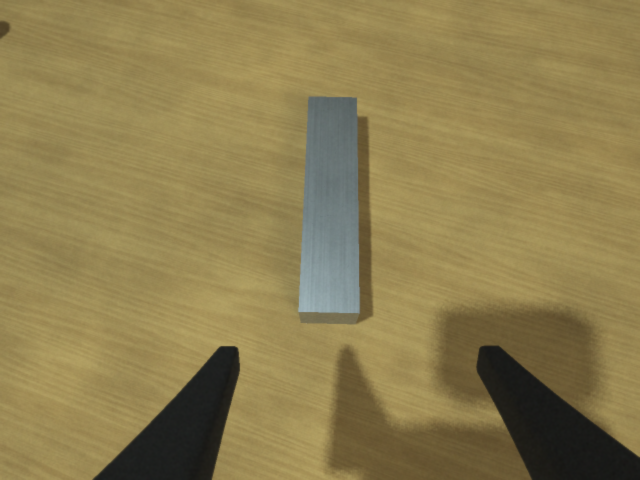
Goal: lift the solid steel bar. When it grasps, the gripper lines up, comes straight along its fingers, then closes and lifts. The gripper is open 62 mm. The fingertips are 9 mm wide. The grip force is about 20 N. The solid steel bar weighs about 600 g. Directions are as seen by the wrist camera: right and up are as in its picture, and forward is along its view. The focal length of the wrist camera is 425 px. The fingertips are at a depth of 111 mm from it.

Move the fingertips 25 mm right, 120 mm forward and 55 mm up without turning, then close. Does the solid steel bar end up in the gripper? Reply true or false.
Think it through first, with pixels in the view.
Open fingertips: (327, 195) and (442, 195)
Their height above the table: 8 mm
Way in: a finger hits the solid steel bar at (327, 216).
Answer: false

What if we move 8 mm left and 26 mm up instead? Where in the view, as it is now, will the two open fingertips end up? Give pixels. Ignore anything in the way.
(208, 257) and (447, 256)

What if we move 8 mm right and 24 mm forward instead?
(280, 337) and (476, 336)
